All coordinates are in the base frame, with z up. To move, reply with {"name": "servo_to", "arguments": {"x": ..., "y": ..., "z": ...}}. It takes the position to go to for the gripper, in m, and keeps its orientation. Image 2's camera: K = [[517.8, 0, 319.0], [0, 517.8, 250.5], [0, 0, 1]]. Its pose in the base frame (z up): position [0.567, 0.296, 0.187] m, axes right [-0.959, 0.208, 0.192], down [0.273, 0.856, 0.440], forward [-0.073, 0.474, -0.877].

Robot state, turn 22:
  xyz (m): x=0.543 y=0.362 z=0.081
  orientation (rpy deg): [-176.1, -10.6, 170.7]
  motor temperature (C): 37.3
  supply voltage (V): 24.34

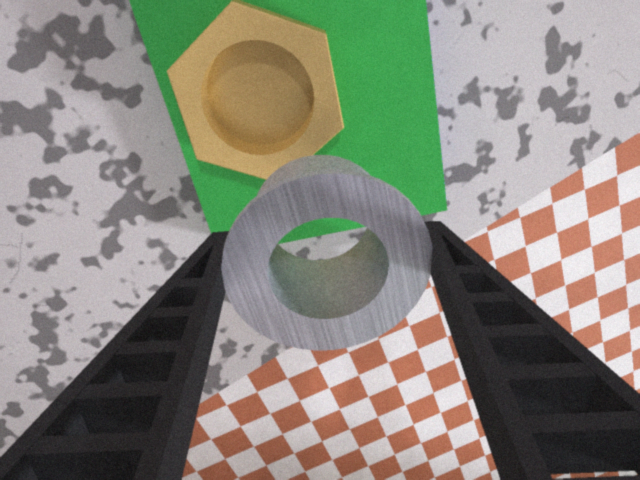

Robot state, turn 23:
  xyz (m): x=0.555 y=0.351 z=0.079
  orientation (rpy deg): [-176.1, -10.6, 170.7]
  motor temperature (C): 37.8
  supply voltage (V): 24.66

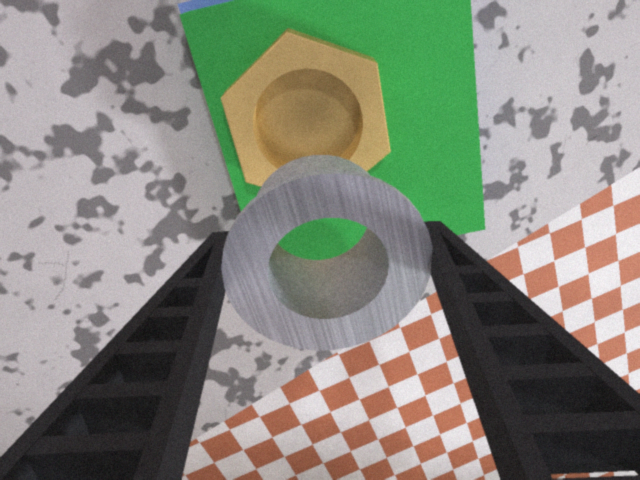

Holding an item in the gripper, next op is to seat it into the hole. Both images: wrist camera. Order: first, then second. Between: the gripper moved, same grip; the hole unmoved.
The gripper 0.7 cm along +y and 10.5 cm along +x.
{"name": "servo_to", "arguments": {"x": 0.660, "y": 0.358, "z": 0.079}}
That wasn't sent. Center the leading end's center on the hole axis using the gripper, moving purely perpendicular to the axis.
{"name": "servo_to", "arguments": {"x": 0.555, "y": 0.338, "z": 0.079}}
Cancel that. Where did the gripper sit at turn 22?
x=0.543 y=0.362 z=0.081
